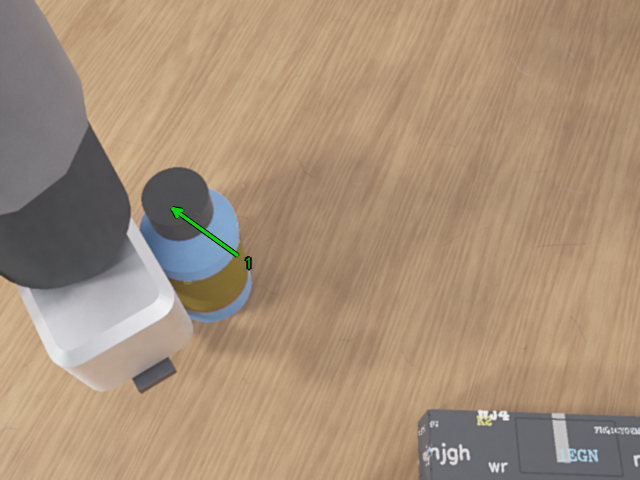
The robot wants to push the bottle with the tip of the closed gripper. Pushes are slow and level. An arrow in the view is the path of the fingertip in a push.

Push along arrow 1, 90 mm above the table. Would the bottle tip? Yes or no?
Yes
